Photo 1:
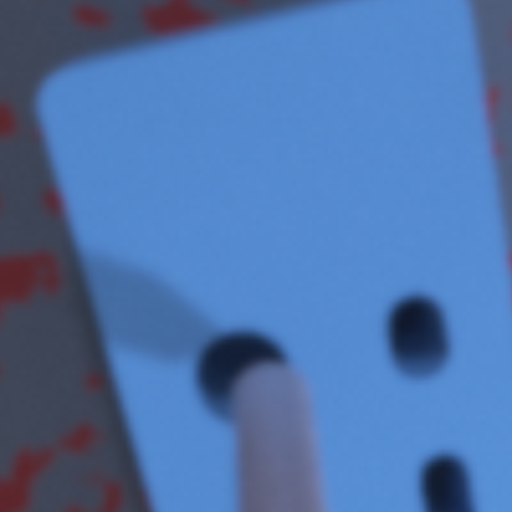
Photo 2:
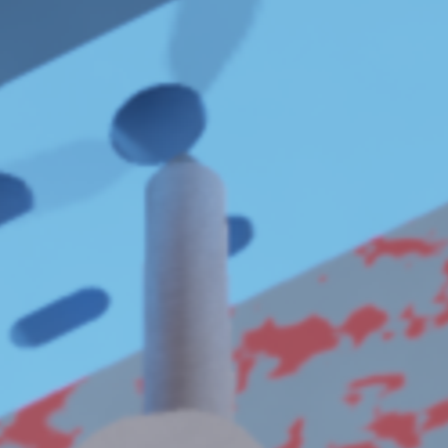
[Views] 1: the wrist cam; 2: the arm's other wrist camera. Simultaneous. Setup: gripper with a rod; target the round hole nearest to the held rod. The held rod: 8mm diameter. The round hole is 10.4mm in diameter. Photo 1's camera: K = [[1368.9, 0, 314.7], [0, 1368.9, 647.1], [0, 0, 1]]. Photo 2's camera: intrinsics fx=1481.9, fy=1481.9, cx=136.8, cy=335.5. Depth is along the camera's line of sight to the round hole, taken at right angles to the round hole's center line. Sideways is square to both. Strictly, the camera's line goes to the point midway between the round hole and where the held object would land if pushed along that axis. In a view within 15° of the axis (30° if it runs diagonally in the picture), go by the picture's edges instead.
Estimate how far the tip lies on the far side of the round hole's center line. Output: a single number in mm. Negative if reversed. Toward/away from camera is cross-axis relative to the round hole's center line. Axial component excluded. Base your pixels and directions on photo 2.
2.9

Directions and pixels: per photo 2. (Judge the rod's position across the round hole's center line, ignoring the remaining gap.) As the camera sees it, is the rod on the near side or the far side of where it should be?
the far side

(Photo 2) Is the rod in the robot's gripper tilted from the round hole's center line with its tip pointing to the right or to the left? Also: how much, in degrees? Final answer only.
Right, 16.6°

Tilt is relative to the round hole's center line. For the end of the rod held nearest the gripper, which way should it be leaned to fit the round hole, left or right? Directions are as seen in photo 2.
right
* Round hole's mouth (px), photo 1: (243, 378)
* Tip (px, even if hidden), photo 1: (268, 371)
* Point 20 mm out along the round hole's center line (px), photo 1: (247, 437)
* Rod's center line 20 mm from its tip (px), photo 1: (280, 488)
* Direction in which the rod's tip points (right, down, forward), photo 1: [-0.08, -0.69, 0.72]
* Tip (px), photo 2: (184, 158)
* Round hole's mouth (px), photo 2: (158, 125)
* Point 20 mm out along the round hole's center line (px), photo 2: (220, 256)
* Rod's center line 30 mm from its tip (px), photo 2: (187, 393)
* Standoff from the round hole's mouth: 3.0 mm
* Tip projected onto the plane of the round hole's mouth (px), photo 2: (176, 140)
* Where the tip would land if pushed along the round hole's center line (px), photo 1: (267, 364)
